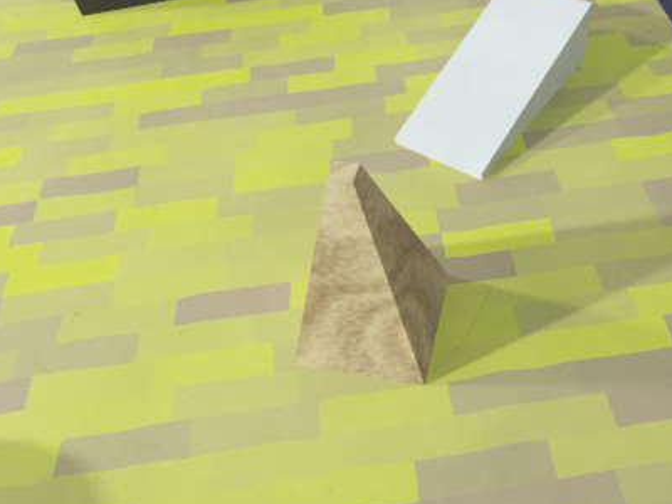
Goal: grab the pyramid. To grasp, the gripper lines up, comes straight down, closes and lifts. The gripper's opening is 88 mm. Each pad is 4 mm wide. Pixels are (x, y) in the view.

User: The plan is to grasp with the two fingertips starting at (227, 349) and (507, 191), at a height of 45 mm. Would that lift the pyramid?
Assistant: No
